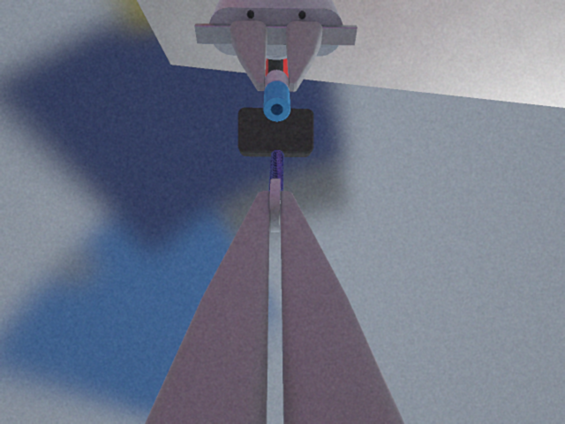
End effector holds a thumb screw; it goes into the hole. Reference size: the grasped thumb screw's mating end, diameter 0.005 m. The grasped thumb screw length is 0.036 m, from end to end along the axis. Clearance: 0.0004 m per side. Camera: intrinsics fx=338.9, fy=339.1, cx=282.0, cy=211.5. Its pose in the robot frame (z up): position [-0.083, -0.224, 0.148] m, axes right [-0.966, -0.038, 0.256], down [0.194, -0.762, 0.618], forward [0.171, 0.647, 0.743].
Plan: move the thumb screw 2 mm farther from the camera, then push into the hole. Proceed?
Yes. It's already straight, so go ahead.

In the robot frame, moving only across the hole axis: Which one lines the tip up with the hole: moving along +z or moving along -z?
+z

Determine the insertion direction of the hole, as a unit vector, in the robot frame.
[0.00, 1.00, 0.09]

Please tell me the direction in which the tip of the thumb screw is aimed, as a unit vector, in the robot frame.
[-0.02, 0.99, 0.12]
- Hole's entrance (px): [276, 109]
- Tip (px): [277, 155]
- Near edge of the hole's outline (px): [276, 103]
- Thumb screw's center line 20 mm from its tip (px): [275, 188]
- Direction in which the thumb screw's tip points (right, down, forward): [0.01, -0.69, 0.73]
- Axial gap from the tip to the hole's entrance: 39 mm
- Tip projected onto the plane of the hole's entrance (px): [277, 106]
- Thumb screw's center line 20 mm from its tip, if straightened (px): [277, 189]
